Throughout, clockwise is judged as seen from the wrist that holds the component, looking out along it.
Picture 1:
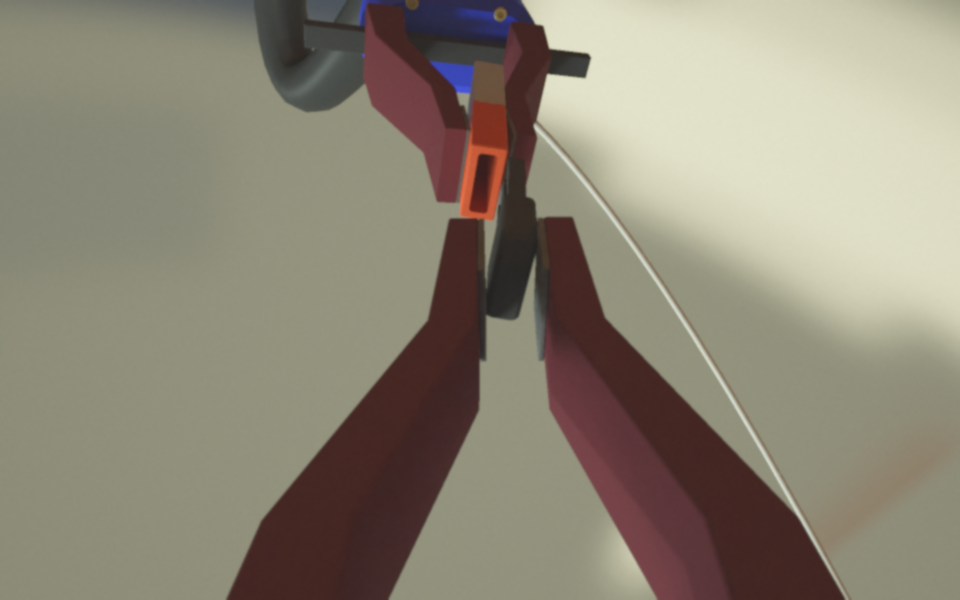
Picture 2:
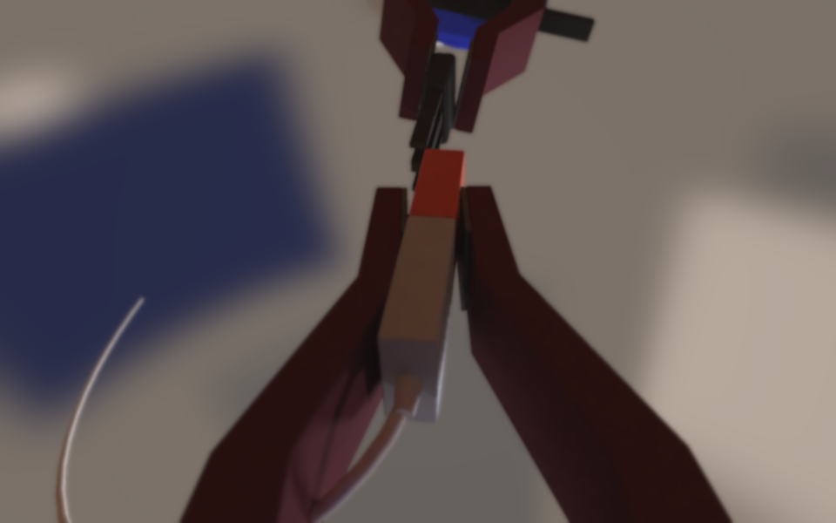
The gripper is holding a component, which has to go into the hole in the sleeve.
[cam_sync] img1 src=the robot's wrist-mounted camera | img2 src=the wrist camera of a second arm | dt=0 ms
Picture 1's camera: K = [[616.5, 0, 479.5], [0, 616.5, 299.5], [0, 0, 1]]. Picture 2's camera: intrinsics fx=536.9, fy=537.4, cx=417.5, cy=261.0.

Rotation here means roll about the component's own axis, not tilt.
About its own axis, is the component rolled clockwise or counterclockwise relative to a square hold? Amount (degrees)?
11.2° clockwise

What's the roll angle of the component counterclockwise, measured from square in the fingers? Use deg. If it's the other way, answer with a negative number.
-11.2
